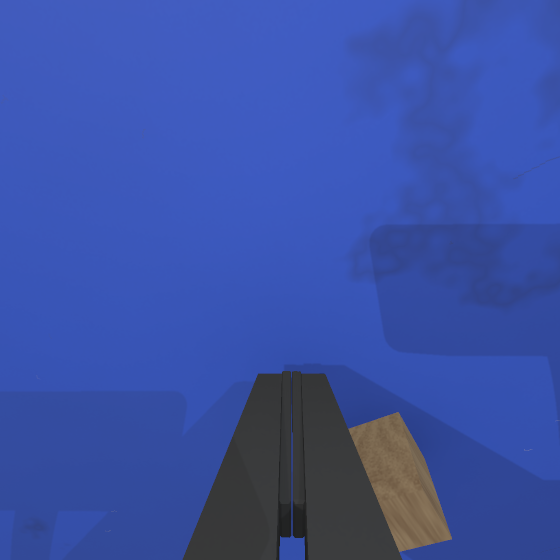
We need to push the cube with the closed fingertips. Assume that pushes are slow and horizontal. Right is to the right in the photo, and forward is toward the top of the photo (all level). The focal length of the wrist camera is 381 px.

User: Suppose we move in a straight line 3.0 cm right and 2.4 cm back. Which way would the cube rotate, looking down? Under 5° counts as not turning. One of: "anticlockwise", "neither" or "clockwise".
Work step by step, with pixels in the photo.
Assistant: The push goes from (291, 387) to (395, 449).
In the photo, it goes mostly right.
The center of mass is at (383, 484). Projected to the push's height, it's at (381, 474).
The push's line passes above the center of mass.
Pushing right, above the center of mass, turns it clockwise.
Answer: clockwise
